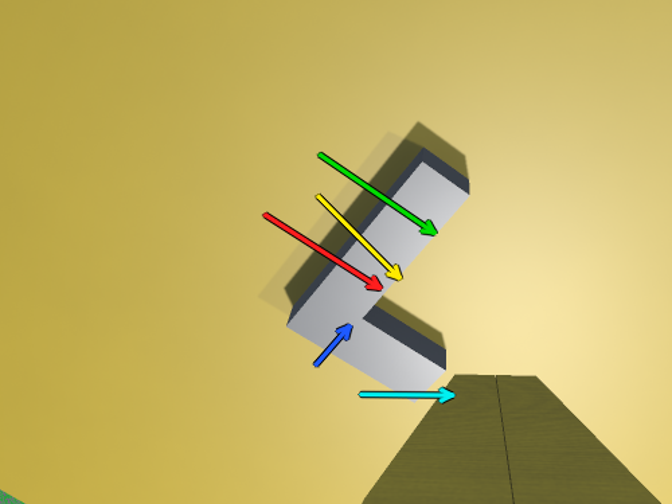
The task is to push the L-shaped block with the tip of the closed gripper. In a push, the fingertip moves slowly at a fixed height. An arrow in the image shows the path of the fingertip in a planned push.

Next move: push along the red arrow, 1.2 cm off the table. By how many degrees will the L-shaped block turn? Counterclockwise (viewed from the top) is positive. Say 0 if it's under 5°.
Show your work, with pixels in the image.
The push goes from (265, 215) to (379, 287).
In the image, it goes mostly right.
The center of mass is at (380, 287). Projected to the push's height, it's at (379, 291).
The push's line passes through the center of mass.
Pushing right, through the center of mass, slides it with almost no turn.
Answer: 0
